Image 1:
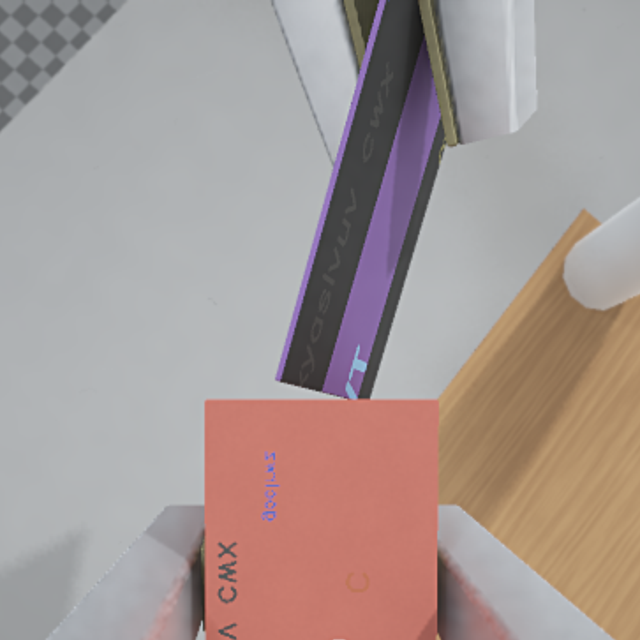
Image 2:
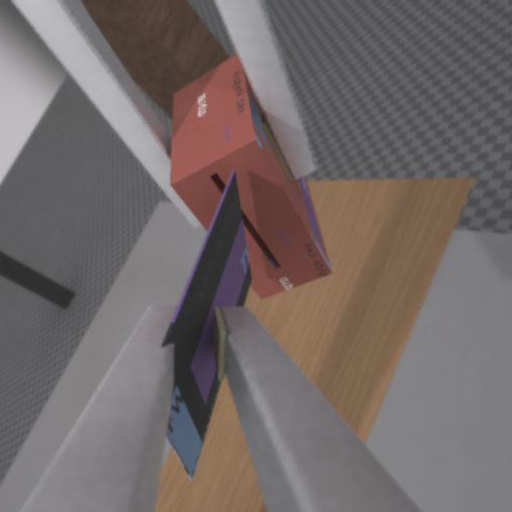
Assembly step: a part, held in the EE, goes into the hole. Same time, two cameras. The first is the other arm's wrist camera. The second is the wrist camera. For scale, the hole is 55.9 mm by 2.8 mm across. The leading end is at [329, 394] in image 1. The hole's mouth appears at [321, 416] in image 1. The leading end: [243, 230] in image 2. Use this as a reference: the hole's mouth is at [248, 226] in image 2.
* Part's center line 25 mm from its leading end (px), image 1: [369, 256]
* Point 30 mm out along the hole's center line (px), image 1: [321, 251]
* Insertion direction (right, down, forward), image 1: [0.00, 1.00, 0.04]
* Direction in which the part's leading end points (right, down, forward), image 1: [-0.27, 0.95, 0.16]
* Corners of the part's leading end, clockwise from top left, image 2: [233, 173], [235, 173], [251, 276], [249, 275]
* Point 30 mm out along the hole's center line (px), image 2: [256, 284]
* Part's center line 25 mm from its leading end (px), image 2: [227, 278]
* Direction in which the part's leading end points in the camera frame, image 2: [0.31, -0.75, 0.58]
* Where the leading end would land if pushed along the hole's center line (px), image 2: [242, 223]
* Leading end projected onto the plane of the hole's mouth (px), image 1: [329, 415]
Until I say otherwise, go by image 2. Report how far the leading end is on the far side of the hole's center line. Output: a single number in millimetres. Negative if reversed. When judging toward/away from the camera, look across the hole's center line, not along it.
-1.8
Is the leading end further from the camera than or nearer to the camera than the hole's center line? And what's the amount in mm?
1.8 mm nearer
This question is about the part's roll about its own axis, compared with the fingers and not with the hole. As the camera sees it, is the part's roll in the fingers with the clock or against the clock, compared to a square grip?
against the clock
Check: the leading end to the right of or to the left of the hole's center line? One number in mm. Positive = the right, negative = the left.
-2.2
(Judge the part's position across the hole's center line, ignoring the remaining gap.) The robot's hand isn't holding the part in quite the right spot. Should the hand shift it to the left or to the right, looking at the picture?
It should shift it to the right.
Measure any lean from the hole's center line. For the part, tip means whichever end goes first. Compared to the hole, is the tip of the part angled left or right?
Right.
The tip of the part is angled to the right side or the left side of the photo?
It is angled to the right side.
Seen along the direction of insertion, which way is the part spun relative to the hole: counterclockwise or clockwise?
It's spun clockwise.
